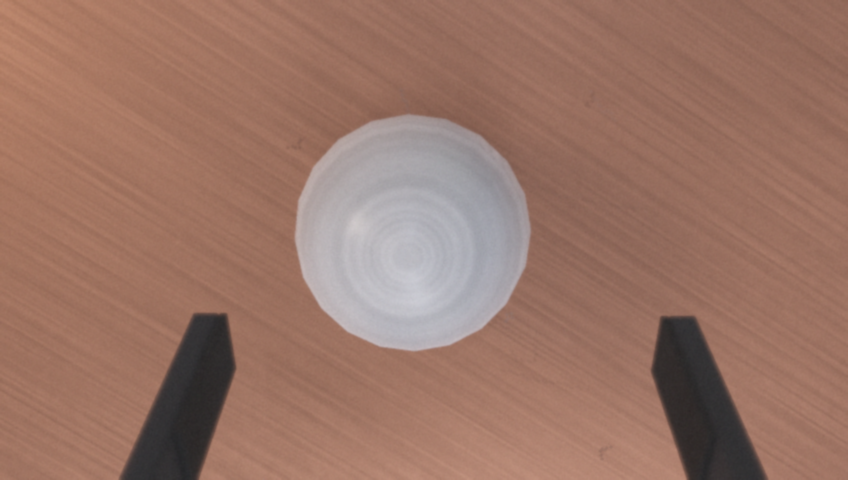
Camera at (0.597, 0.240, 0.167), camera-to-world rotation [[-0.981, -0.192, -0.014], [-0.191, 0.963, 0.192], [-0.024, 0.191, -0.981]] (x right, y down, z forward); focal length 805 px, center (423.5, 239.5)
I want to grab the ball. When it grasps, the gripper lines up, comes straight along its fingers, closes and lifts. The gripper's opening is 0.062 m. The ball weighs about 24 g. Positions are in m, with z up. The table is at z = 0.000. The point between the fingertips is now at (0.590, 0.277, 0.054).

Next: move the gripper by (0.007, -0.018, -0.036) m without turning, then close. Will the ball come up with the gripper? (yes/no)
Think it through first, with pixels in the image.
Open fingertips: (260, 182) and (594, 183)
Their height above the table: 0.018 m
Way in: clear.
The fingers overlap it by 0.027 m from their tips.
Width at the pads: 0.042 m
Once gripped, the pads press on it about 10° from head-on.
Weight: about 24 g
Center of mass: (412, 232)
The pads can hold that.
Answer: yes
